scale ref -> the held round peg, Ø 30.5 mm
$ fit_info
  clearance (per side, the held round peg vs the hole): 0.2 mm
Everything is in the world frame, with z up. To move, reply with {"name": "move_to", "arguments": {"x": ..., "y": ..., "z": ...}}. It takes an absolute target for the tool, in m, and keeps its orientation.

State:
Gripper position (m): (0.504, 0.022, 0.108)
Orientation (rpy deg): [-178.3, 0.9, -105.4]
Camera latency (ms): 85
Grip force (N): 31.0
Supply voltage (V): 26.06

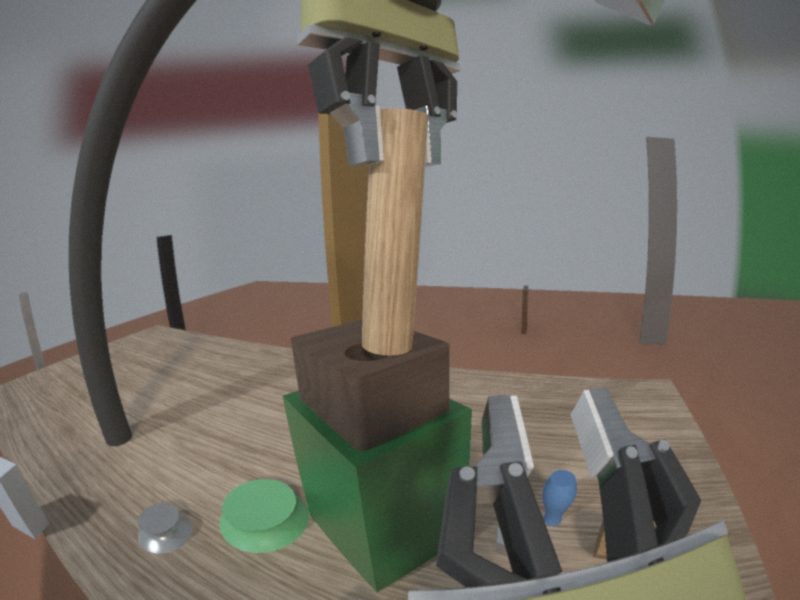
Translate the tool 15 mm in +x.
{"name": "move_to", "arguments": {"x": 0.519, "y": 0.022, "z": 0.108}}
